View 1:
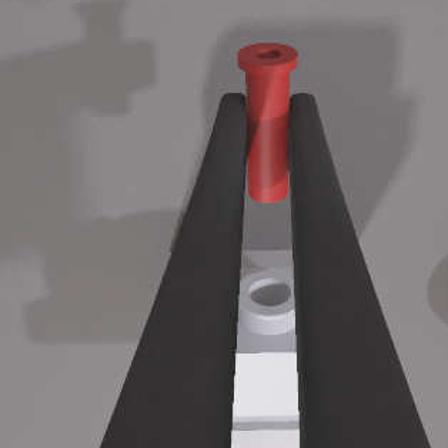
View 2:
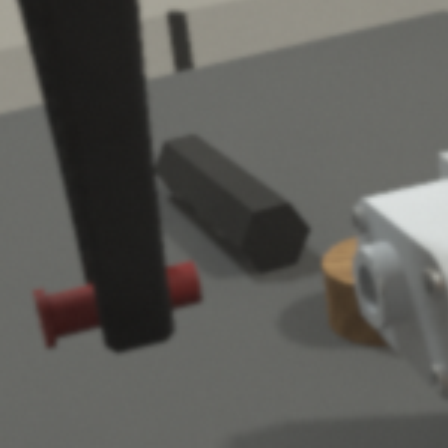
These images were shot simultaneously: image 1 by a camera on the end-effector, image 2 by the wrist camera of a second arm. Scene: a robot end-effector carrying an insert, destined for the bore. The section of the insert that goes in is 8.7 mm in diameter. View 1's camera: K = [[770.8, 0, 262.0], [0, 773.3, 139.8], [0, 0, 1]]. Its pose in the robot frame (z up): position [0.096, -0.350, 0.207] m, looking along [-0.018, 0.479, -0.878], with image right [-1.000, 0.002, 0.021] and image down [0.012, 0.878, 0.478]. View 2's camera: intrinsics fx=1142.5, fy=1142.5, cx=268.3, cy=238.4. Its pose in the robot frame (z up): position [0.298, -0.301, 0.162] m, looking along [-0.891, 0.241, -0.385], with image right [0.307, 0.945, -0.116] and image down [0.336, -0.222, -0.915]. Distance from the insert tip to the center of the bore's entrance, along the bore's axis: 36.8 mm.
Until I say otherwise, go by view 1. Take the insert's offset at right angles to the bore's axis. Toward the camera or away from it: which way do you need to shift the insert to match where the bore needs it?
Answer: Away
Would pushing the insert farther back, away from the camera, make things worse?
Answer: No
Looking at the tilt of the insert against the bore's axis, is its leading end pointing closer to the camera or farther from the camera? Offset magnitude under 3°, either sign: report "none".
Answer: none
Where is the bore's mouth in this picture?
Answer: (269, 292)
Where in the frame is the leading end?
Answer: (268, 191)
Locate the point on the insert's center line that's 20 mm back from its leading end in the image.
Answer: (267, 107)
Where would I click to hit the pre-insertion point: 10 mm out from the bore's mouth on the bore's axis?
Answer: (270, 259)
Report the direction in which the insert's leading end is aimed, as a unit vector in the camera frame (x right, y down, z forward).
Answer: [0.01, 0.88, 0.48]
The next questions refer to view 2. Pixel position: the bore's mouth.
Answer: (368, 288)
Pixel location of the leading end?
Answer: (196, 282)
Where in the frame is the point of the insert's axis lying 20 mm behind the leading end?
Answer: (98, 305)
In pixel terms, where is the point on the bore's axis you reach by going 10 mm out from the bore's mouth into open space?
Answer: (324, 299)
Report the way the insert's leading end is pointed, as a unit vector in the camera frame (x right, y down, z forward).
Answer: [0.94, -0.22, 0.25]
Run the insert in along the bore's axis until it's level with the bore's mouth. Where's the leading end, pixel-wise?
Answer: (365, 241)
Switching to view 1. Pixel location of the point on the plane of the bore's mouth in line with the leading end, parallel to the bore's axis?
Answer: (267, 323)
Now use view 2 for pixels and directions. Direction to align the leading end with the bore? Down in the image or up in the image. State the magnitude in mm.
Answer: 9.8 mm down
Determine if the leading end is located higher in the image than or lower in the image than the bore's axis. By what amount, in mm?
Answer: 9.8 mm higher
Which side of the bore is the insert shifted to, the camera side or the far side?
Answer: The camera side, 5.7 mm.
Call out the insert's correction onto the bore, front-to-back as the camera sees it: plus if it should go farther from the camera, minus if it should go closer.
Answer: +5.7 mm
